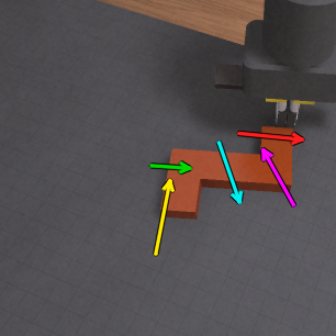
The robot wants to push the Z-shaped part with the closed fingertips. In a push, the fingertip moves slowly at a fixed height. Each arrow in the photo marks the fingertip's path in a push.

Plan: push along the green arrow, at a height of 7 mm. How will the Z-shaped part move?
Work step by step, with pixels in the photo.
The push goes from (151, 165) to (189, 168).
In the photo, it goes mostly right.
The center of mass is at (231, 170).
The push's line passes through the center of mass.
Pushing right, through the center of mass, slides it with almost no turn.
Answer: It slides along with almost no turn.
